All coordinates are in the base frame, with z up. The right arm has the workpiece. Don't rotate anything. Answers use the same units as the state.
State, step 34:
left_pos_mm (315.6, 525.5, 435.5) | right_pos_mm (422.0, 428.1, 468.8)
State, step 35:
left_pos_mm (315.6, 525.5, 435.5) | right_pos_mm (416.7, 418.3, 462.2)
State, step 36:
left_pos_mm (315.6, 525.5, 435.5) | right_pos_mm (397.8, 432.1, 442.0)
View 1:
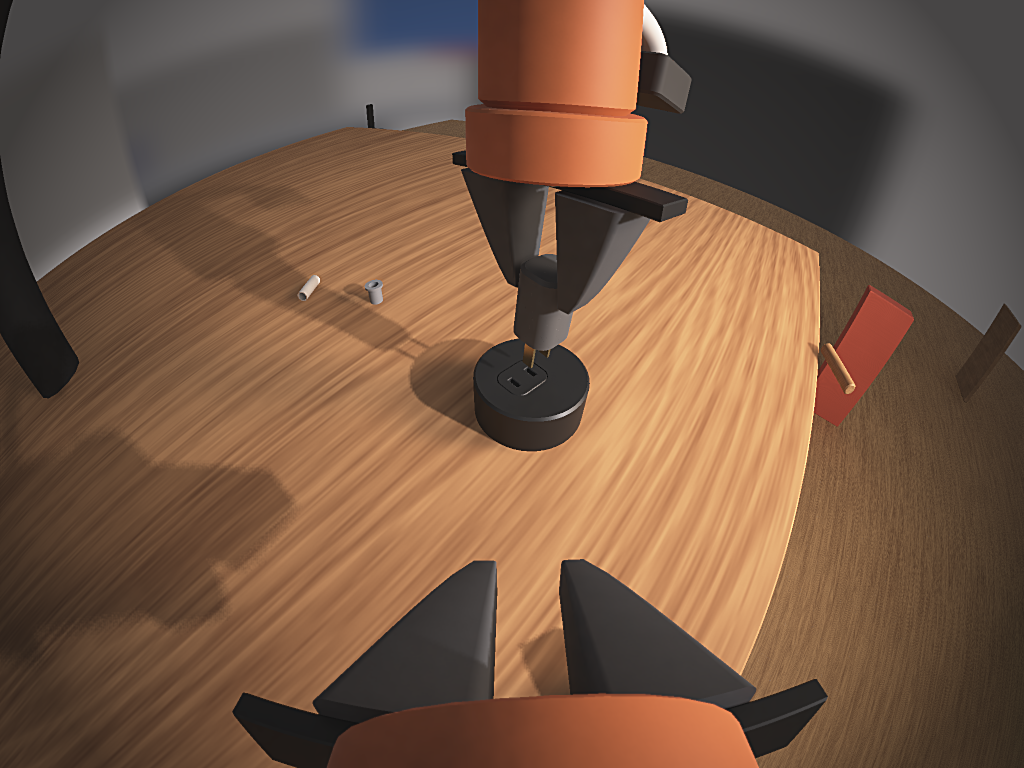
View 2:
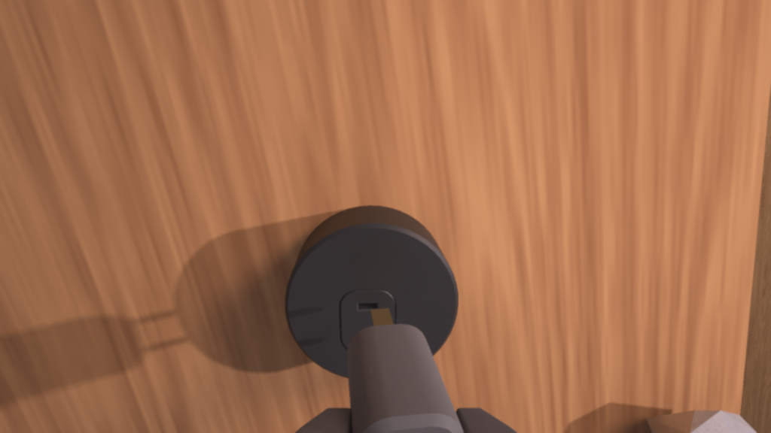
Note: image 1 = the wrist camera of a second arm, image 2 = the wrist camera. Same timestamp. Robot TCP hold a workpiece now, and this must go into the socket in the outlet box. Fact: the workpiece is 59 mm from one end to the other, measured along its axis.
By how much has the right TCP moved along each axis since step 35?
(-18.9, 13.8, -20.2)

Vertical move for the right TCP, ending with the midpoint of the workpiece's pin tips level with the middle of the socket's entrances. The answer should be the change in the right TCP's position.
(0.0, 0.0, -12.7)
